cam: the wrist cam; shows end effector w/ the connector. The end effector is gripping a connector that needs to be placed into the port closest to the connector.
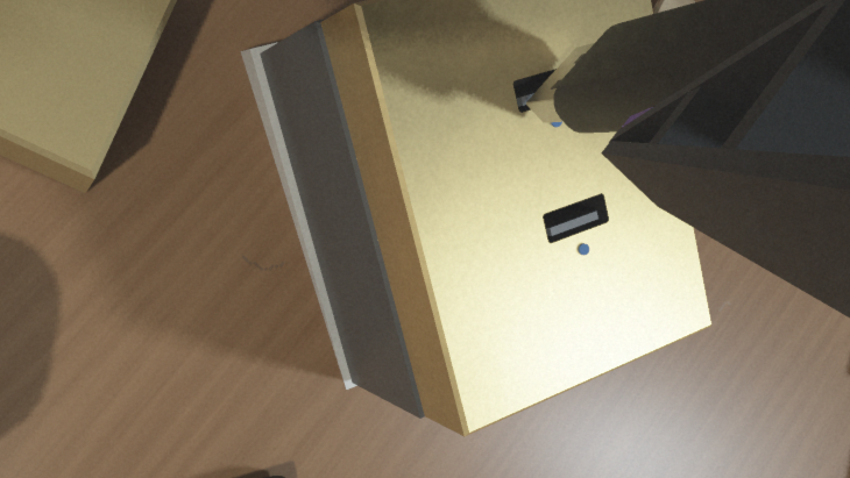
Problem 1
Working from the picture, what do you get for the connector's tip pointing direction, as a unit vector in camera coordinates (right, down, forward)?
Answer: [-0.21, -0.15, 0.97]

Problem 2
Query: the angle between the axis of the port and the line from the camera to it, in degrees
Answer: 37°

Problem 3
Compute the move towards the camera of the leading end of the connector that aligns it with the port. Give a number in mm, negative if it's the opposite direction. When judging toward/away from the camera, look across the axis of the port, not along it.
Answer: 0

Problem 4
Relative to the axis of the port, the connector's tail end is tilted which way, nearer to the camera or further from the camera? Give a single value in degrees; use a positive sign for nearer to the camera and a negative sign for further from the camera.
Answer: 10

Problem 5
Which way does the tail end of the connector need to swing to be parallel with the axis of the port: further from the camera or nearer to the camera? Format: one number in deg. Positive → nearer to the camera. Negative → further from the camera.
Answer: -10

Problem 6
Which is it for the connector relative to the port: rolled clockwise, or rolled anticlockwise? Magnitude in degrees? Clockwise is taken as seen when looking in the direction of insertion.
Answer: anticlockwise, 31°

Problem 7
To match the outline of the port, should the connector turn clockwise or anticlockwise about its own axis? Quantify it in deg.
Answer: clockwise, 31°

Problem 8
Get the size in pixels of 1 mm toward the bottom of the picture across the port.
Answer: 6.4

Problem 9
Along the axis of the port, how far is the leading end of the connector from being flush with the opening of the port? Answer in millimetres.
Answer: 3 mm

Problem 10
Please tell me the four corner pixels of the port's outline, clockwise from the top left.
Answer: (512, 81), (576, 62), (583, 94), (519, 113)

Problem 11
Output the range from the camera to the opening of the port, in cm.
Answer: 13.7 cm

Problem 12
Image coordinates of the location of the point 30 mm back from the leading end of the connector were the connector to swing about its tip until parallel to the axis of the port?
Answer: (714, 52)

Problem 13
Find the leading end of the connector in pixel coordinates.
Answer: (559, 85)

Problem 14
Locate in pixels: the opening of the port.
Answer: (548, 87)

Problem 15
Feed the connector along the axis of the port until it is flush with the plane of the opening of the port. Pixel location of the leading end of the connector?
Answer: (548, 87)

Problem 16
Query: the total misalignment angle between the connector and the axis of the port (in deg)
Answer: 10°
